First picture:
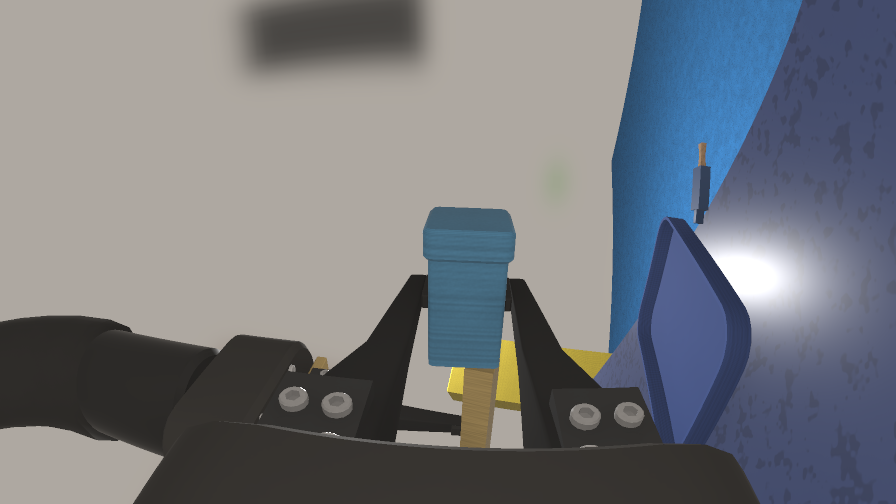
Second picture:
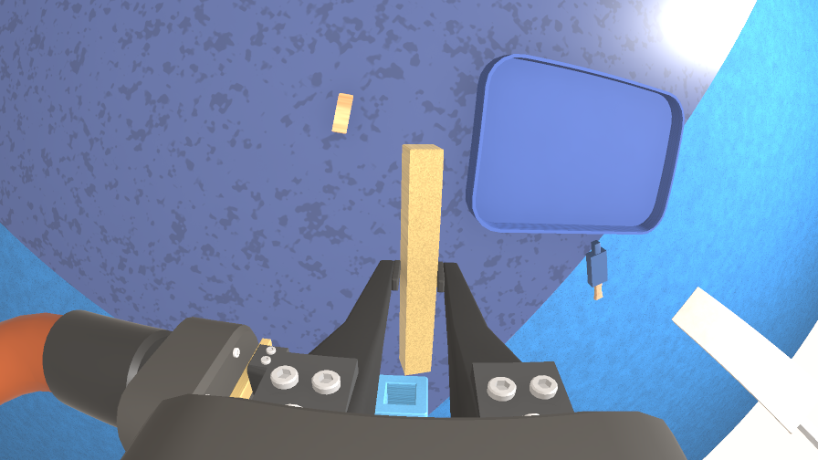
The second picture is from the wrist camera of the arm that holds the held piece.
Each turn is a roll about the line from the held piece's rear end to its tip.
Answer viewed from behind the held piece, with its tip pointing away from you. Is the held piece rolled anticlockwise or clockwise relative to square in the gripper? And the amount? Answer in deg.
16° anticlockwise

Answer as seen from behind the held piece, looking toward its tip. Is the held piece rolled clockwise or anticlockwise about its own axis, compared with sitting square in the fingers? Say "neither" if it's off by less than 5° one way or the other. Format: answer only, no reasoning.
anticlockwise

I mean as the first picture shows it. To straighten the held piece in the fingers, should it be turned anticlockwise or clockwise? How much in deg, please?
16° anticlockwise
